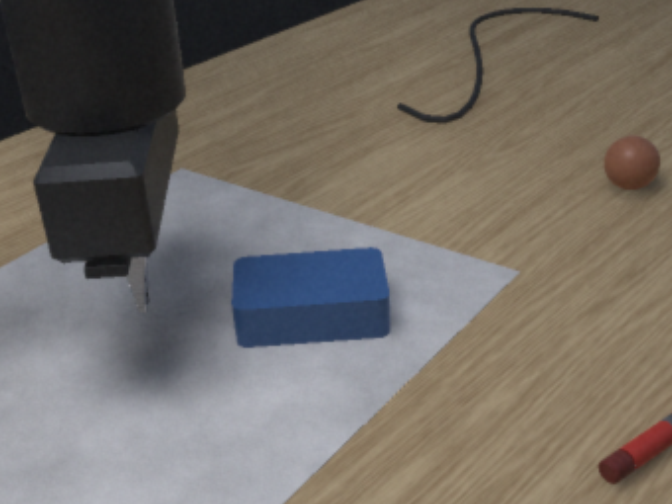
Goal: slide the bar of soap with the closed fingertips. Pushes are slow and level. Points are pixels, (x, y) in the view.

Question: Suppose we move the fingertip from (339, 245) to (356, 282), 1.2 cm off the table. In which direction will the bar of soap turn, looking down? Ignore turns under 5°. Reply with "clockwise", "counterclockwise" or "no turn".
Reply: clockwise
